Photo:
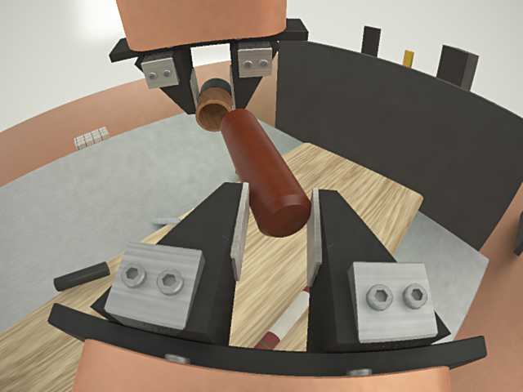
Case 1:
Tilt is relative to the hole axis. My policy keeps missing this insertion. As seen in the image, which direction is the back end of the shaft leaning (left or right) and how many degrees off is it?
Right, 11 degrees
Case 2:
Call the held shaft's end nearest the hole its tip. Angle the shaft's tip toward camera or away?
toward
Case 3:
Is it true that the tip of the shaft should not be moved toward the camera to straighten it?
No
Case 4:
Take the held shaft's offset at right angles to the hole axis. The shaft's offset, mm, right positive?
12.6 mm
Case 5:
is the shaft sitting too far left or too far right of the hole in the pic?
too far right
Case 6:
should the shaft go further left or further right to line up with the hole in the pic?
further left
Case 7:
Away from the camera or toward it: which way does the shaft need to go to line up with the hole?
away
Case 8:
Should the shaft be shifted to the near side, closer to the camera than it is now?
No
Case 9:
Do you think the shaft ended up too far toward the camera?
Yes
